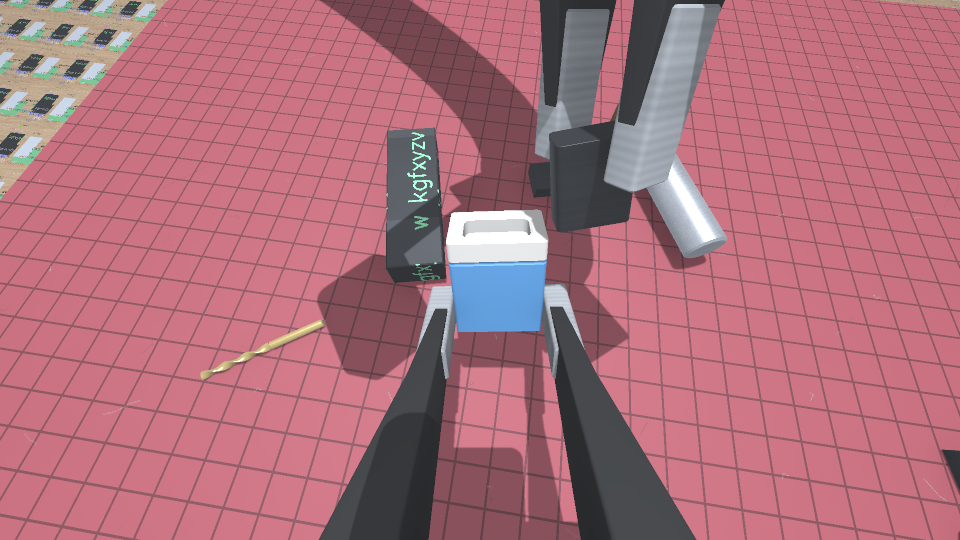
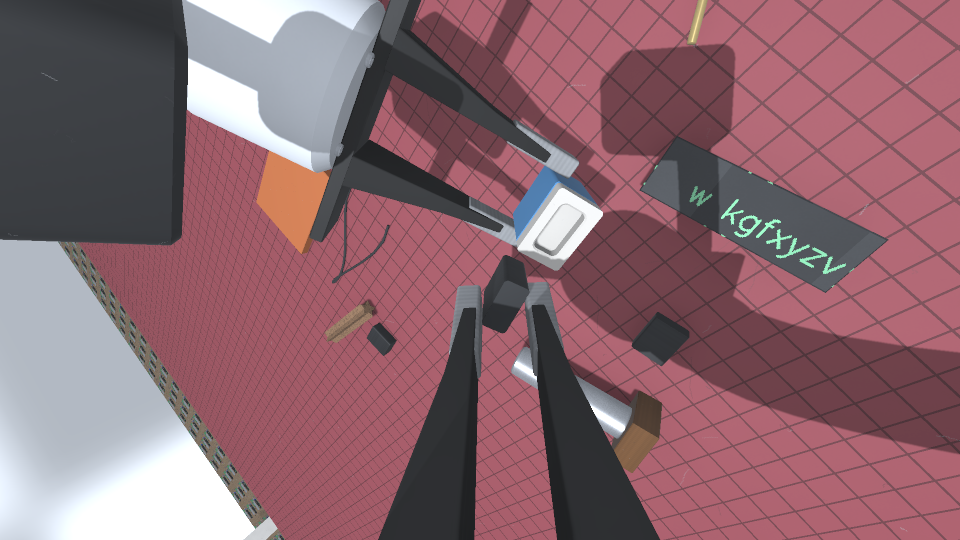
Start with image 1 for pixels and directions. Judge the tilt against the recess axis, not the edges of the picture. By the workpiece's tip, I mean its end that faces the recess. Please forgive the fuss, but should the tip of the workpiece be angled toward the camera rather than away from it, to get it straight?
Yes
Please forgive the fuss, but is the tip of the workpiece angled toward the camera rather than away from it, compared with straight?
No
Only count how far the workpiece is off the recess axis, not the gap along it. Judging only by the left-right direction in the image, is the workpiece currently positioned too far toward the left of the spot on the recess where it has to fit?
No
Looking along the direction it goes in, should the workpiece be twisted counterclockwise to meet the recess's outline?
No.
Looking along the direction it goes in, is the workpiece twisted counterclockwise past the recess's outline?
Yes.
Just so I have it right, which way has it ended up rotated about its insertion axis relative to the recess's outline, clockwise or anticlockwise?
Anticlockwise
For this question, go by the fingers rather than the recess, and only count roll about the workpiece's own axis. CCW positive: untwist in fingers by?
+29.4°
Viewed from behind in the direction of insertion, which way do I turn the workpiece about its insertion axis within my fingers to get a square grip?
Anticlockwise
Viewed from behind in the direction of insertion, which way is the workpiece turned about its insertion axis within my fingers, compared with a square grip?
Clockwise
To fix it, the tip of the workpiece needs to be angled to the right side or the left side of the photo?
It needs to be angled to the left side.
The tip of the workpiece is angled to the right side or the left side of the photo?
It is angled to the right side.
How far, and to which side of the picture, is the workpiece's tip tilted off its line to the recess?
5.5° to the right
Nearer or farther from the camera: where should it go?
farther
